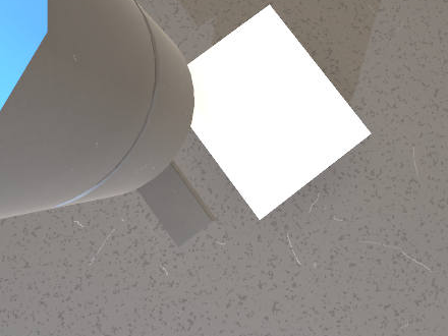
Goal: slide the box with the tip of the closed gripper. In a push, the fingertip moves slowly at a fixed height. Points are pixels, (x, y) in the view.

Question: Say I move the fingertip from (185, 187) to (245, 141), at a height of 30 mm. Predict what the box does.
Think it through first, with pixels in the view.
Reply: In the view, it goes mostly right.
The center of mass is at (268, 120).
The push's line passes through the center of mass.
Pushing right, through the center of mass, slides it with almost no turn.
Answer: It slides along with almost no turn.
